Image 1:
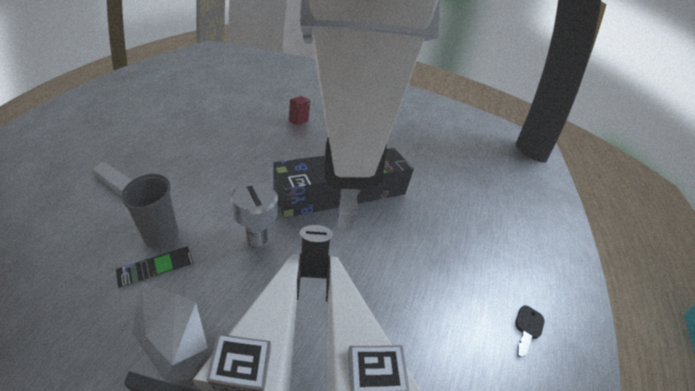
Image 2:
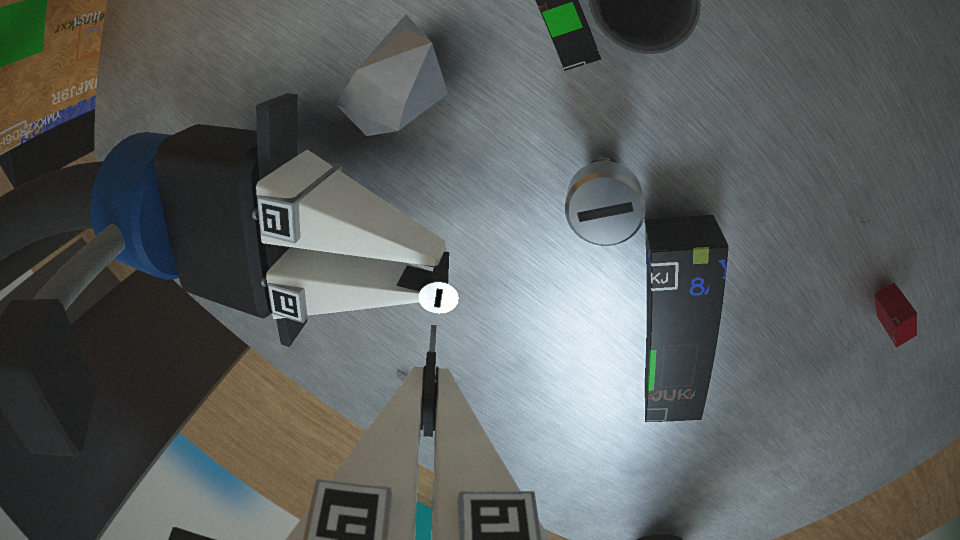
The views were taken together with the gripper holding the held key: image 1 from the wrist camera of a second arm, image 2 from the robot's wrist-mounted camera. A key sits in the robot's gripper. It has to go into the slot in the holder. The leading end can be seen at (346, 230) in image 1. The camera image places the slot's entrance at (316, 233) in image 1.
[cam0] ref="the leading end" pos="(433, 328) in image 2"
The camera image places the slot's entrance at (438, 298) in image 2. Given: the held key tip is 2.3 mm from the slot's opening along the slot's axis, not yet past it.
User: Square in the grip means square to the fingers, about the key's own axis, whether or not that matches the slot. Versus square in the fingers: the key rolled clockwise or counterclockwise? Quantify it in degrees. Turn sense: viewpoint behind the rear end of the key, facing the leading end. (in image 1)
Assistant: 1° counterclockwise
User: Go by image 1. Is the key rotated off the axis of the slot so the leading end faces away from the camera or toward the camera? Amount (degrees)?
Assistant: 0°
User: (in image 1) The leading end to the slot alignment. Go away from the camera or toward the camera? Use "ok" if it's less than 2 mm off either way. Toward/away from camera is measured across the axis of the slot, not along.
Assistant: ok
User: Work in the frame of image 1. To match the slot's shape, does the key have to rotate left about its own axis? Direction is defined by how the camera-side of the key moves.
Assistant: Yes
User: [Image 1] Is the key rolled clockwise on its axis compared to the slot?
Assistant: No
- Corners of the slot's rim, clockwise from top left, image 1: (306, 230), (326, 232), (326, 235), (305, 233)
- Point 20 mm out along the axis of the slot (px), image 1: (319, 191)
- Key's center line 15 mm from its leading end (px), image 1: (350, 200)
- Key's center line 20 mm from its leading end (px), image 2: (431, 366)
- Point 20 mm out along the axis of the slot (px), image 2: (436, 335)
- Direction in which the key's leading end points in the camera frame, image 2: [-0.02, -0.56, 0.83]
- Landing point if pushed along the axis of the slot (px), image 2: (434, 324)
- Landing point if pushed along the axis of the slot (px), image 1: (346, 235)
